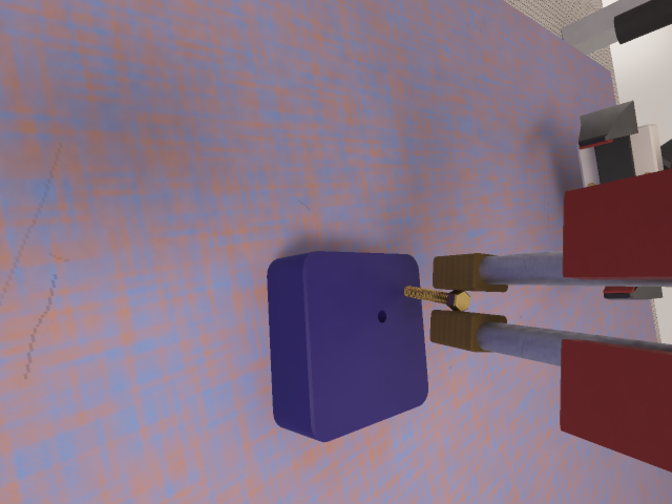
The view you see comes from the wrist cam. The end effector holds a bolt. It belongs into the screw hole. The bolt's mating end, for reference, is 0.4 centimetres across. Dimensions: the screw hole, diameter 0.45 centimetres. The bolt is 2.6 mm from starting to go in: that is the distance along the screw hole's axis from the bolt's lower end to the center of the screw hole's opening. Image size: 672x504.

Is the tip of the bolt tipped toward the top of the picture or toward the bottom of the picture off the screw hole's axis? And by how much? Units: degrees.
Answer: up, 9°

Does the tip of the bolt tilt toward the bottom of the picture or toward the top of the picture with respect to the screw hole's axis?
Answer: up

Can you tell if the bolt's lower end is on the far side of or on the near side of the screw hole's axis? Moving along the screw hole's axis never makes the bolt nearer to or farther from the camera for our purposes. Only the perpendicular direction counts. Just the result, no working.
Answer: far side

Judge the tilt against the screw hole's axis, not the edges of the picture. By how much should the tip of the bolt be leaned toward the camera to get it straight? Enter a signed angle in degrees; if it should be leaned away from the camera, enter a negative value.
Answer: 17°

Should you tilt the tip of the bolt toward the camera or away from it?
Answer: toward

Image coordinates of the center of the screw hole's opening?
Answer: (382, 316)

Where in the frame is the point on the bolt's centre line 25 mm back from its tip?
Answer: (454, 299)

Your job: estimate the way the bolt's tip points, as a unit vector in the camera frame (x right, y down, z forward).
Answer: [-0.42, -0.03, 0.91]

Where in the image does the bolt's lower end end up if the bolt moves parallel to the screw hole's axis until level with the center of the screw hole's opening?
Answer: (402, 291)

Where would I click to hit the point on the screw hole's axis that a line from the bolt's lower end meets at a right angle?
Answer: (387, 316)

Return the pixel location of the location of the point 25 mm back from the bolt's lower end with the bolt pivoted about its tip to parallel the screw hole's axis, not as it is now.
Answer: (469, 287)
